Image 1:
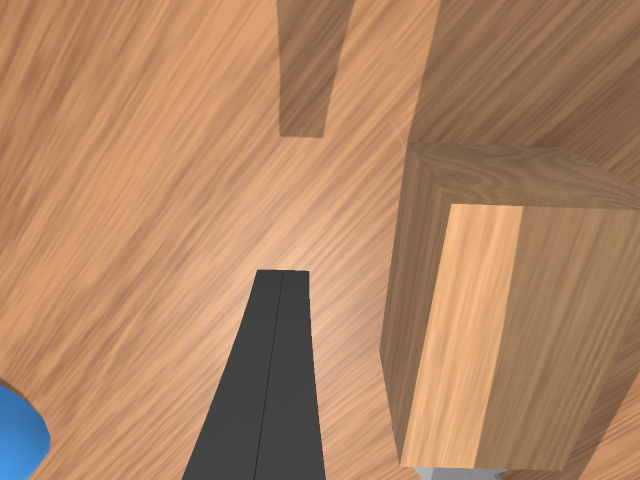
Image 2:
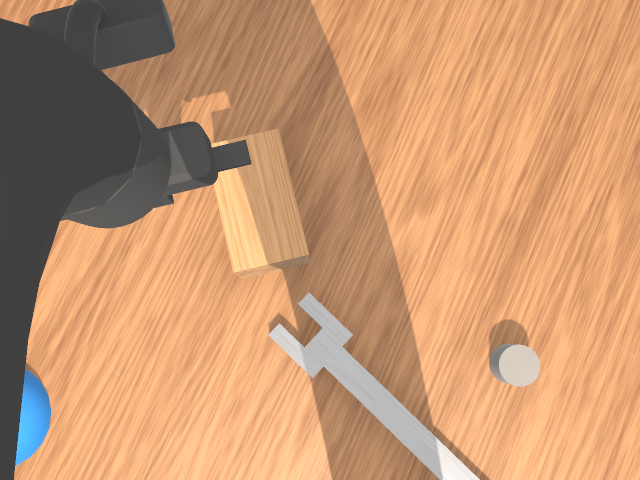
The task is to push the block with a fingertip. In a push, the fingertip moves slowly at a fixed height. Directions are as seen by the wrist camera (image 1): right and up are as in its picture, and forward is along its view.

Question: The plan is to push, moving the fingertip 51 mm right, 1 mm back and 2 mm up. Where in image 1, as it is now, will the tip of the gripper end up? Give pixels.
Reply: [476, 272]

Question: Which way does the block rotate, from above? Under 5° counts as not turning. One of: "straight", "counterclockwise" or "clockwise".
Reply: clockwise
